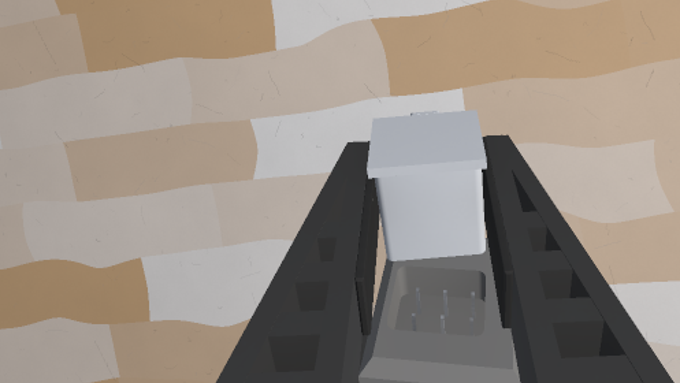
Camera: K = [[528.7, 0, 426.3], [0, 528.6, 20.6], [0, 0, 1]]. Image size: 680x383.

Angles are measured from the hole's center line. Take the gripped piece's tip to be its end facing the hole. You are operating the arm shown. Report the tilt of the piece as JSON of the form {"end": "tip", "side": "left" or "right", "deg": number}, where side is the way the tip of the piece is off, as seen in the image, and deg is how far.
{"end": "tip", "side": "right", "deg": 2}
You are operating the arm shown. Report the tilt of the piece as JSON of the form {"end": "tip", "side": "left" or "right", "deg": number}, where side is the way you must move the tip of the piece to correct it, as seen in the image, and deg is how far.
{"end": "tip", "side": "left", "deg": 2}
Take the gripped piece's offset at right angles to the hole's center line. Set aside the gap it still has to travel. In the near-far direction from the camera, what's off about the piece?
It's too far from the camera.
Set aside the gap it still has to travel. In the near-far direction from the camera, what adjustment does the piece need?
Move it nearer the camera.
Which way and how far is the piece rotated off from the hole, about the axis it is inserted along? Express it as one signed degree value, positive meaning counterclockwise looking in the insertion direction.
+9°
